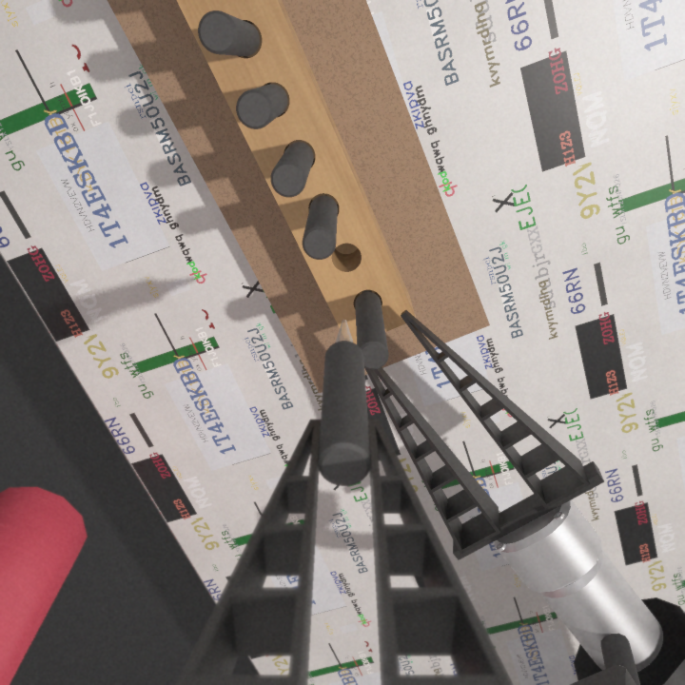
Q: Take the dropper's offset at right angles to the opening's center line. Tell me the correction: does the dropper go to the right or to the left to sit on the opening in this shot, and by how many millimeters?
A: To the right, 1 millimeter

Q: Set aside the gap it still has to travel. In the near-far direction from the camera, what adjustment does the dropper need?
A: Move it nearer the camera.

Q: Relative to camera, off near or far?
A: Far

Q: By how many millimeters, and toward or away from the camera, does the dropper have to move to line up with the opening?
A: 3 mm toward the camera.
